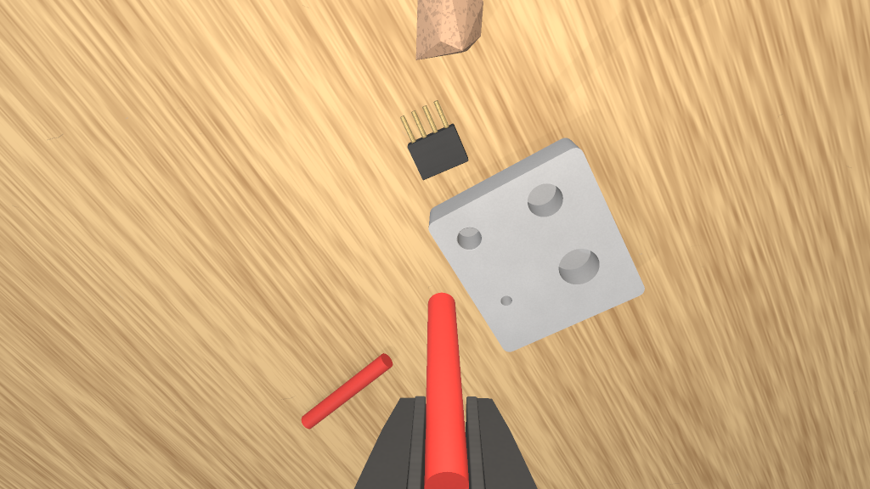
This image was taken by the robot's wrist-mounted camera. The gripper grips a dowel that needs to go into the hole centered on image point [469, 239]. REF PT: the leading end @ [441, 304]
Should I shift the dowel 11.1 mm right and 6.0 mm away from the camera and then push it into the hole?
Yes. It's already straight, so go ahead.
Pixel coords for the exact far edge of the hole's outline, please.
[469, 249]
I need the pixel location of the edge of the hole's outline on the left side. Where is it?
[457, 239]
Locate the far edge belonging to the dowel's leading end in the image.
[442, 316]
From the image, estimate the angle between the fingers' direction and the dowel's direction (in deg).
1.4
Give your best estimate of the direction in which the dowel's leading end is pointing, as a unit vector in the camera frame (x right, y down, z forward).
[0.00, -0.42, 0.91]
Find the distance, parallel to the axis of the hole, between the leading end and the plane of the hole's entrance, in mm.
61.2 mm
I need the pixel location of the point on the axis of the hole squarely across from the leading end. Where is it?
[478, 319]
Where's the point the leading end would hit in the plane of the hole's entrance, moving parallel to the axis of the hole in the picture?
[442, 227]
